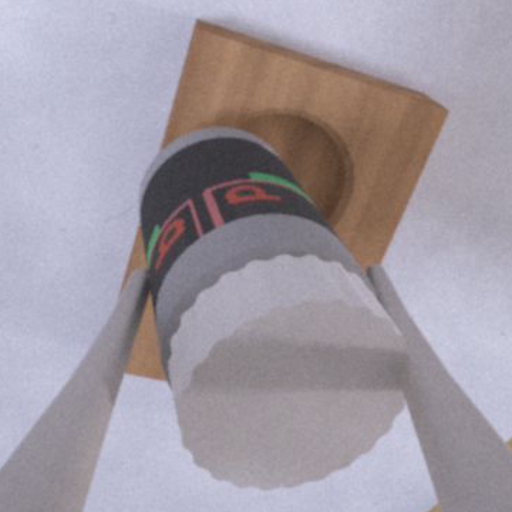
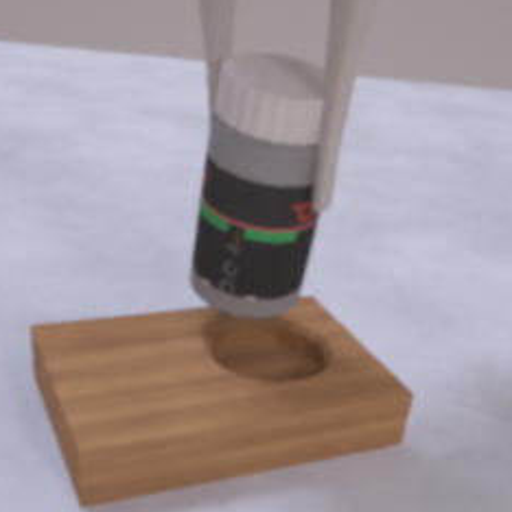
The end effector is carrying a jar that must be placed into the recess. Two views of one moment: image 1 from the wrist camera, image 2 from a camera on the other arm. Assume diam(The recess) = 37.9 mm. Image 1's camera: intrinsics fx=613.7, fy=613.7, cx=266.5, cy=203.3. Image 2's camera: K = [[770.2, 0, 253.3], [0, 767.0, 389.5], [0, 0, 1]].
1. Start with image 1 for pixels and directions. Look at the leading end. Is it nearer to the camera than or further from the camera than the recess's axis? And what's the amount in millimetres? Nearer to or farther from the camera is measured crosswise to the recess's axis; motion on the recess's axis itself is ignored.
5.6 mm nearer

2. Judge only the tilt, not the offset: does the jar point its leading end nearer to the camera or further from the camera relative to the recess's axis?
Nearer

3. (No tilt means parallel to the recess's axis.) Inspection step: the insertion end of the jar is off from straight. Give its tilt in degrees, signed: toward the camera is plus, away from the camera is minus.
4°

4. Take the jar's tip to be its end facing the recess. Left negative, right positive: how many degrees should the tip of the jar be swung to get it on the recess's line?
8°
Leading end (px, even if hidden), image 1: [214, 196]
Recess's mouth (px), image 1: [277, 184]
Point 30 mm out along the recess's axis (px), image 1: [294, 234]
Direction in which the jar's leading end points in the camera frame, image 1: [-0.25, -0.43, 0.87]
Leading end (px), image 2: [244, 289]
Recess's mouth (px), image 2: [268, 347]
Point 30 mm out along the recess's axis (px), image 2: [279, 262]
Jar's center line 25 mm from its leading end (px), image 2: [256, 223]
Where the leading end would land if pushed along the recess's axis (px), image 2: [240, 323]
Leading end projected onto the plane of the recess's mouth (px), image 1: [213, 177]
